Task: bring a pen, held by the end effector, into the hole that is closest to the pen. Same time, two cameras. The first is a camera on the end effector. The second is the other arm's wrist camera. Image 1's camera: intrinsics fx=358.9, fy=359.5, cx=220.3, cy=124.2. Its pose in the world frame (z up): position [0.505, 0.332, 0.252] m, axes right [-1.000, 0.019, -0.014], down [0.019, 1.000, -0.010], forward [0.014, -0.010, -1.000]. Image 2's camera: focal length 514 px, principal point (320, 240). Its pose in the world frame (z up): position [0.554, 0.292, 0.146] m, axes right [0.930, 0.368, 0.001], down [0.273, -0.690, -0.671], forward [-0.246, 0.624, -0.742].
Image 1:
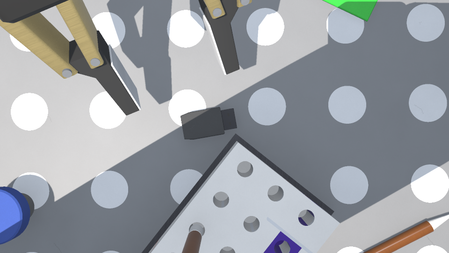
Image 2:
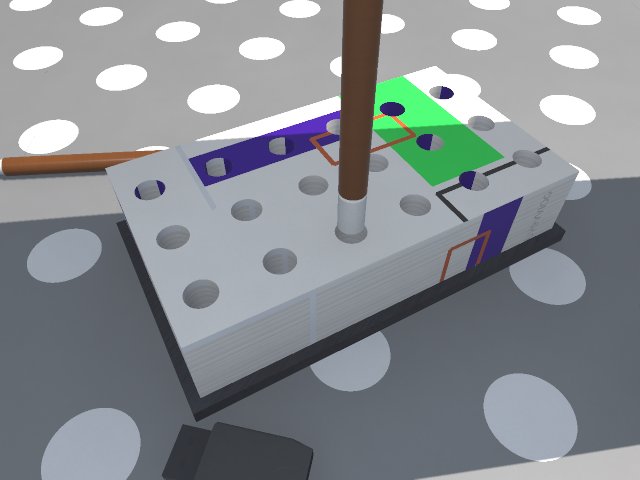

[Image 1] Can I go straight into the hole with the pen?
Yes. It's lined up and straight, so guide it straight in.
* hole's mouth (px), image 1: (196, 230)
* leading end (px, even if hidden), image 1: (196, 230)
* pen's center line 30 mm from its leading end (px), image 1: (192, 246)
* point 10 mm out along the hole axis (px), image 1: (195, 235)
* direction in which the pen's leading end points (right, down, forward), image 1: [0.01, 0.02, 1.00]
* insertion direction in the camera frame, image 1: [0.01, 0.01, 1.00]
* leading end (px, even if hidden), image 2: (350, 226)
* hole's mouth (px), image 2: (351, 231)
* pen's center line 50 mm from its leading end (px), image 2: (359, 72)
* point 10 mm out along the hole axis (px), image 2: (352, 207)
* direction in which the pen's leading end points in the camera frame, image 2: [0.01, 0.67, 0.75]
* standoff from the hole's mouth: 3 mm
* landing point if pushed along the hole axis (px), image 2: (350, 233)
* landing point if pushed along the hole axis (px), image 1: (196, 229)
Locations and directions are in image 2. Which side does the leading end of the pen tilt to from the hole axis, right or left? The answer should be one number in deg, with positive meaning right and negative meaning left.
0
